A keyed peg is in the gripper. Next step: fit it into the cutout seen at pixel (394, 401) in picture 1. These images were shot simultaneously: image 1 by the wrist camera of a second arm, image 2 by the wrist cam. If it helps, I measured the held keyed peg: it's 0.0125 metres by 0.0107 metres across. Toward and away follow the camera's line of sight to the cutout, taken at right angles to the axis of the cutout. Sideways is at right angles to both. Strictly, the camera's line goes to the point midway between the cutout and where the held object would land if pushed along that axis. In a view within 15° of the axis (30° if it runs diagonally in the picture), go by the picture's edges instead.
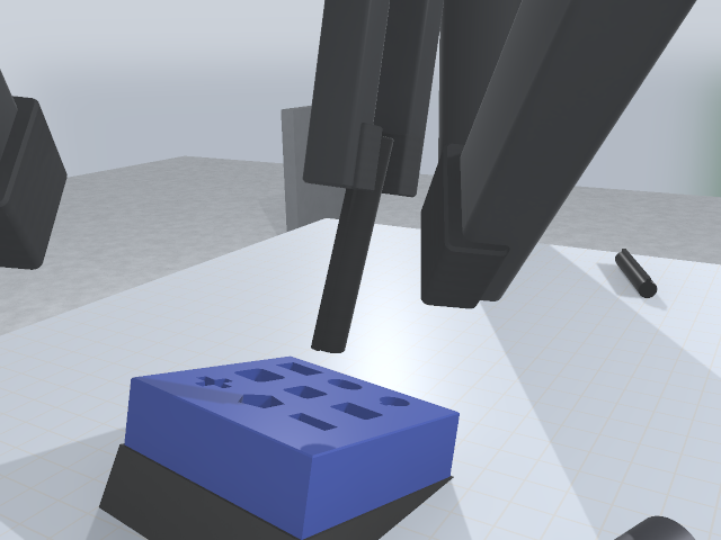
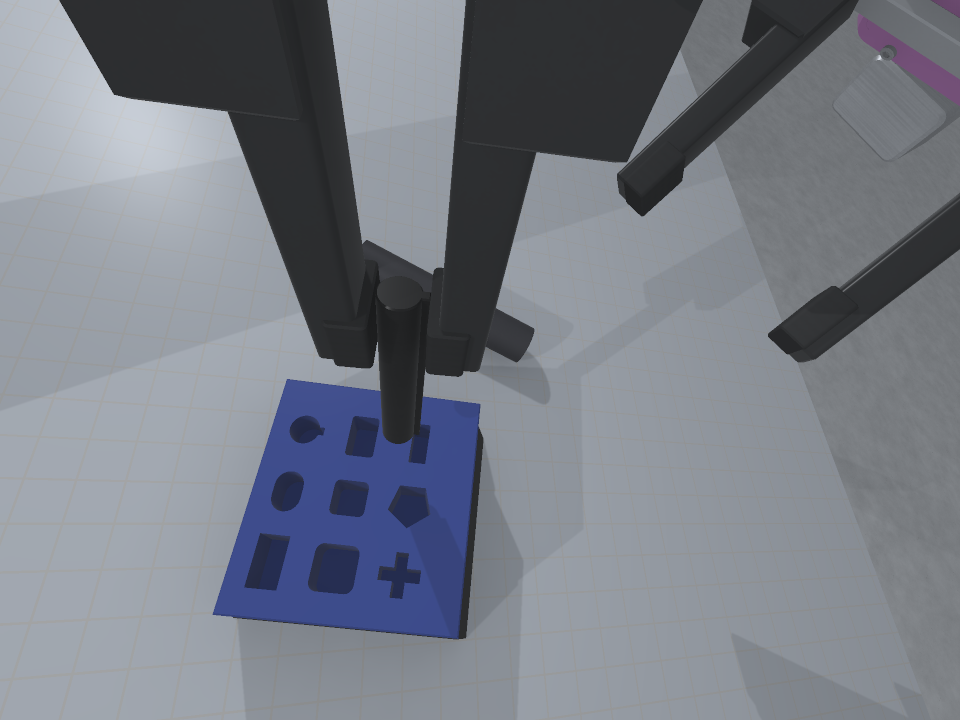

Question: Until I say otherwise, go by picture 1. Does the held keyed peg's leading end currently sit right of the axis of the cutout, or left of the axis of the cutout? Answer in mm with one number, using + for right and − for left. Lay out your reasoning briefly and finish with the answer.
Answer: Tip at (328, 347), cutout at (394, 401)
Gap along the axis ≈ 22.0 mm
Pushed straight in, it lands at (319, 414)
Its miss has a component of 72.5 px left
Scale that way ≈ 2.98 px/mm
Offset = 72.5 / 2.98 = 24.3 mm
=> -24.3
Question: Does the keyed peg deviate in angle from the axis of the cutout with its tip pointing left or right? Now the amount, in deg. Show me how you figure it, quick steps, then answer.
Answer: Tip at (328, 347)
30 mm back along its center line: (348, 256)
If it were straight, that would be at (340, 253)
The difference has a component of 9.1 px right
At about 3.24 px/mm, that's 9.1 / 3.24 = 2.8 mm
Its tail end leans asin(2.8 / 30) = 5° that way, so its tip points left
=> 5 degrees left
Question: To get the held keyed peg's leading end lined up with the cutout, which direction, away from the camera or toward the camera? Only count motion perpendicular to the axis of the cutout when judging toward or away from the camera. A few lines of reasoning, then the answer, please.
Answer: Picture 1: tip at (328, 347), cutout at (394, 401)
Picture 2: tip at (398, 429), cutout at (304, 429)
Let g be the gap along the axis, d the offset away from picture 1's camera, and s the offset to the right in picture 1
s ≈ -24.3 mm
In picture 1 it looks 13.4 mm out along the axis: 0.96 g + 0.27 d + 0.01 s = 13.4
In picture 2 it looks 25.2 mm across the axis (right is positive): -1.0 d + 0.09 s = 25.2
Solving: g = 21.9 mm, d = -27.4 mm
=> Away
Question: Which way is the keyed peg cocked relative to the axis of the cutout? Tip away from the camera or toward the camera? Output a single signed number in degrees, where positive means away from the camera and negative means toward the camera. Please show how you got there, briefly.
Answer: If it were straight, the keyed peg would be seen about 78° from end-on
It's seen about 73° from end-on
Its tail end leans 78 - 73 = 5° toward the camera, so its tip points away from the camera
=> 5
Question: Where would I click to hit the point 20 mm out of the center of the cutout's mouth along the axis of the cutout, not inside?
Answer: (402, 346)
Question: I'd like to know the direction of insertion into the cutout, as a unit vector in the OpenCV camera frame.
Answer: [-0.13, 0.99, 0.10]
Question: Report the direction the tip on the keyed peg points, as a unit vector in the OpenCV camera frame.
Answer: [-0.22, 0.96, 0.19]
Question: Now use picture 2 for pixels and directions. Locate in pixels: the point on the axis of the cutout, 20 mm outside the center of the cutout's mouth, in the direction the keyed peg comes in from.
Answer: (292, 409)
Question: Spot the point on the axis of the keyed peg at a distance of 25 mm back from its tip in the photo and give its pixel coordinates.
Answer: (398, 391)
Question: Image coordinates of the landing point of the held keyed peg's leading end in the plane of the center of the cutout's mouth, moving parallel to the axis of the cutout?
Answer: (400, 449)
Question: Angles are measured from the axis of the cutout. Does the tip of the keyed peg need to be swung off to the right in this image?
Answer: Yes.
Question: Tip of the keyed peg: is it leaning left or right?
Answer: Left.
